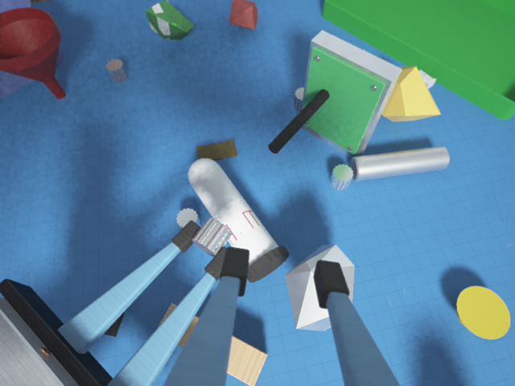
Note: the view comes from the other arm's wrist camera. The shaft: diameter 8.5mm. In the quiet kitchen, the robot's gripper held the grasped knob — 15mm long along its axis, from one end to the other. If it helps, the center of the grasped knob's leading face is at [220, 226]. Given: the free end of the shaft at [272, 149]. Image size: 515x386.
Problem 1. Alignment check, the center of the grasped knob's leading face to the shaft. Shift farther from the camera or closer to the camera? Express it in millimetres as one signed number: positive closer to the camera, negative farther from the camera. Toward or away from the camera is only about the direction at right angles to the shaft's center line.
-21.0

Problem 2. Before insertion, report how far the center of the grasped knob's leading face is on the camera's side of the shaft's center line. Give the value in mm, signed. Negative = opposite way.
21.0

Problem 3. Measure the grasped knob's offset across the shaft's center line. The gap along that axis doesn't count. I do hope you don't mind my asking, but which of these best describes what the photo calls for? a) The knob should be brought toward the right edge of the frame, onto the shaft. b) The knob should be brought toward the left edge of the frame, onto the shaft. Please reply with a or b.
b
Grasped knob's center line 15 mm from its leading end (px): [204, 248]
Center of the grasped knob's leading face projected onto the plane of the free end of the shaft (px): [292, 147]
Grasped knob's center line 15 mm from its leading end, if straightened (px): [201, 246]
